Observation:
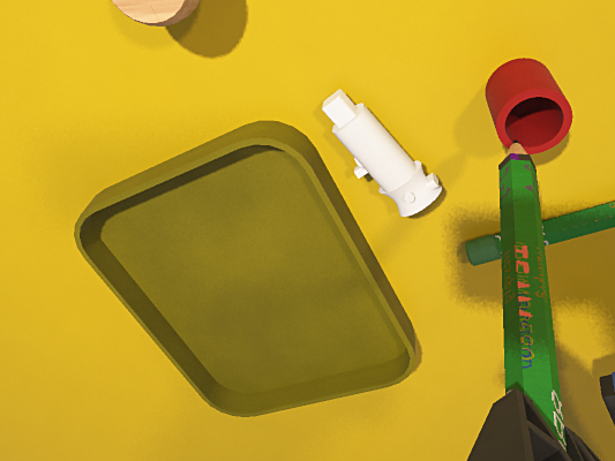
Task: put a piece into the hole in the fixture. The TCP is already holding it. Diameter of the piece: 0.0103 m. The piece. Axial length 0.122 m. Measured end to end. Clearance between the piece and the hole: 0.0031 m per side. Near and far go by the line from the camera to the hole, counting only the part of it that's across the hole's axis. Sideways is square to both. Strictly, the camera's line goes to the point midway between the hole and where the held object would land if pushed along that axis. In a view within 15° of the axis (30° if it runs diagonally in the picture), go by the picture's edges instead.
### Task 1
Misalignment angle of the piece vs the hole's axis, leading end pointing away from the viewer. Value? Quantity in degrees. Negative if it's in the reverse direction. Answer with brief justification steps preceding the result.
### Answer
If it were straight, the piece would be seen about 29° from end-on
It's seen about 33° from end-on
Its rear end leans 33 - 29 = 4° away from the viewer, so its leading end points toward the viewer
So: -4
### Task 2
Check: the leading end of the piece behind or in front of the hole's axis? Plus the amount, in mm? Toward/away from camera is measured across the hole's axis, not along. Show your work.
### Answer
Leading end at (515, 141), hole at (533, 122)
Gap along the axis ≈ 0.2 mm
Pushed straight in, it lands at (515, 140)
Its miss has a component of 9.7 px away from the viewer
Scale that way ≈ 2.87 px/mm
Offset = 9.7 / 2.87 = 3.4 mm
So: behind, 3.4 mm
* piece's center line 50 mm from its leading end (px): (522, 250)
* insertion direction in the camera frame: [0.17, -0.57, 0.81]
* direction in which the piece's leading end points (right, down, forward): [0.26, -0.65, 0.71]
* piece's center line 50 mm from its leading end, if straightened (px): (550, 233)
